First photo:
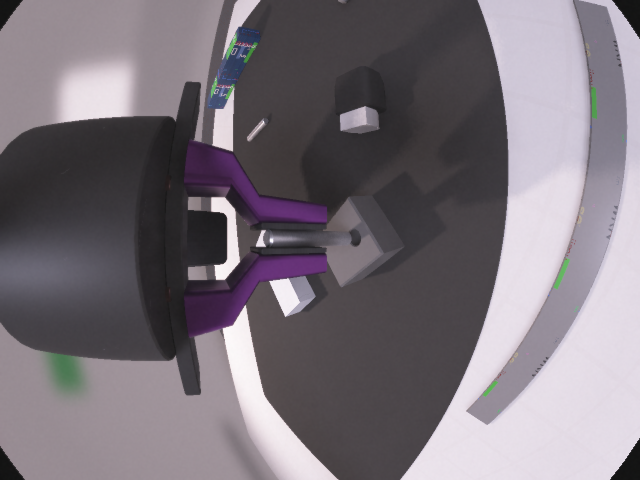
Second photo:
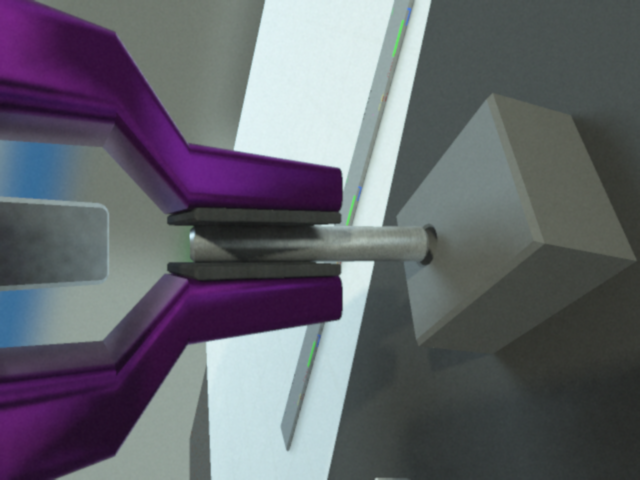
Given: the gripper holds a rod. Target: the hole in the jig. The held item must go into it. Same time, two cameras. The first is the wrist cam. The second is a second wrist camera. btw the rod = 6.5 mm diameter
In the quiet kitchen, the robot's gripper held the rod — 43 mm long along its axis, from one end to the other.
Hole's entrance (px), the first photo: [354, 237]
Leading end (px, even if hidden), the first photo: [347, 238]
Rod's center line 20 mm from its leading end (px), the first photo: [315, 238]
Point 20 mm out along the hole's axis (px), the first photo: [320, 245]
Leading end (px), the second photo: [423, 243]
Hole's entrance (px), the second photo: [425, 245]
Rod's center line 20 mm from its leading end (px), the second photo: [319, 243]
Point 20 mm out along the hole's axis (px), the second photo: [329, 229]
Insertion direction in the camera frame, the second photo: [0.94, 0.15, 0.30]
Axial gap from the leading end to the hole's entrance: 2.0 mm
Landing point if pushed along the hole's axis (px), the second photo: [432, 245]
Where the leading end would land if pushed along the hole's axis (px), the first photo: [350, 237]

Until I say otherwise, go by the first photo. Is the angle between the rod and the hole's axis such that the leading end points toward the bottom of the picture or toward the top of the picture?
Down

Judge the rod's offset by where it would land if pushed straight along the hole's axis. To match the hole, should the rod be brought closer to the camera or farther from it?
Closer

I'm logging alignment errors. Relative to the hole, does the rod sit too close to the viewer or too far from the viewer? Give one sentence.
It sits too far from the viewer.

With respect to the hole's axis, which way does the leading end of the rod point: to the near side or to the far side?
Far side

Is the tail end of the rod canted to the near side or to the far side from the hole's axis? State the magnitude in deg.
Near side, 7 degrees

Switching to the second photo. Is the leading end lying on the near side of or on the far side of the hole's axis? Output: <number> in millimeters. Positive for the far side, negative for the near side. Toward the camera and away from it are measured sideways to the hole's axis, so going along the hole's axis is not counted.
-2.7
